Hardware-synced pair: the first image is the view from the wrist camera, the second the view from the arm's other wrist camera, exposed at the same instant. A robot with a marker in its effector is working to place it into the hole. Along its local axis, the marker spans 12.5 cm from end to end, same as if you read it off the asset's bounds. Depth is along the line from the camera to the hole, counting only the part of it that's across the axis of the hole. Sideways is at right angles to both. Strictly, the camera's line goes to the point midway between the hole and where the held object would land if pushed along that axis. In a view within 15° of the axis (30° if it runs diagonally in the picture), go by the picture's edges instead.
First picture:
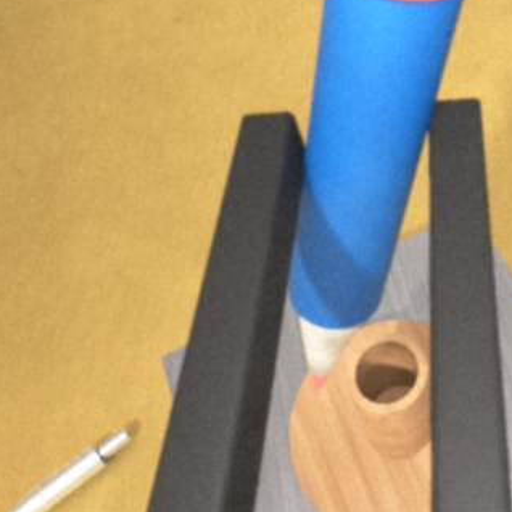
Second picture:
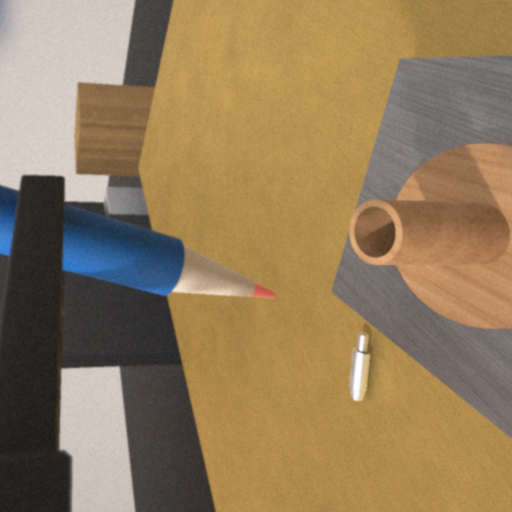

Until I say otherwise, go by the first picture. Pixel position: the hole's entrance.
(386, 371)
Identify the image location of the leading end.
(316, 386)
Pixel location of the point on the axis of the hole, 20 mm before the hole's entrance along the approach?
(378, 343)
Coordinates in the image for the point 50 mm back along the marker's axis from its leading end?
(343, 254)
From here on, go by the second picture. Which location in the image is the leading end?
(274, 295)
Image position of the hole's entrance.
(373, 232)
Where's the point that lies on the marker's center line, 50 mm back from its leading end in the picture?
(138, 257)
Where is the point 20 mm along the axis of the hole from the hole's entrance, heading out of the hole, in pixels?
(323, 231)
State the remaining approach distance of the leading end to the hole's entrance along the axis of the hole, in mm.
42 mm
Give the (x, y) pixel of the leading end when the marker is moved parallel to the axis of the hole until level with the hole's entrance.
(385, 294)
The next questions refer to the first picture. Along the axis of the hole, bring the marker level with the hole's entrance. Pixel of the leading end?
(344, 444)
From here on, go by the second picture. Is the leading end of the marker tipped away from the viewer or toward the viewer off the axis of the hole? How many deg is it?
away, 8°
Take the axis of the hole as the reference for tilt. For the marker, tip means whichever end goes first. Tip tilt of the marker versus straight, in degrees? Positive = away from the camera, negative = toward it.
+8°
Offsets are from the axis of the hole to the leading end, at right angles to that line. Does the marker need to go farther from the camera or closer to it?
Farther from the camera, by 3 mm.
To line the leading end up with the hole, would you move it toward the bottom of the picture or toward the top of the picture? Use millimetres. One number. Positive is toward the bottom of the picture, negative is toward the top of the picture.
-22
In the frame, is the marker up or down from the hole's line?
It's down from the line in the frame.
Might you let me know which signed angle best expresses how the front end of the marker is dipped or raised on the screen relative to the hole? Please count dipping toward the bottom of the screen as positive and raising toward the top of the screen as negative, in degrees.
+14°
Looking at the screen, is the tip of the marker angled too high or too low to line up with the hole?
Too low
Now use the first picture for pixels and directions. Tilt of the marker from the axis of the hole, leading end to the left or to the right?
left
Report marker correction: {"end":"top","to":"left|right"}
{"end":"top","to":"left"}
